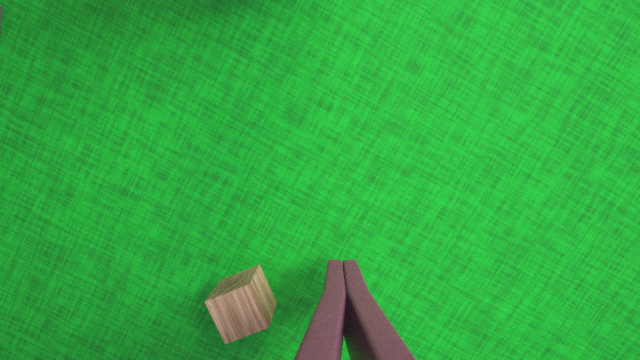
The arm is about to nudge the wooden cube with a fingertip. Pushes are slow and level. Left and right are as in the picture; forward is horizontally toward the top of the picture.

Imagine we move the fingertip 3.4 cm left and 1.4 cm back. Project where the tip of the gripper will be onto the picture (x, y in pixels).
[262, 311]

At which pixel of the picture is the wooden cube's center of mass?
[243, 301]

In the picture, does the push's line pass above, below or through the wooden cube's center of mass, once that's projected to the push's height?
Below it

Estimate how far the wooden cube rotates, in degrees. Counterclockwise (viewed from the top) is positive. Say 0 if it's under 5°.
-25
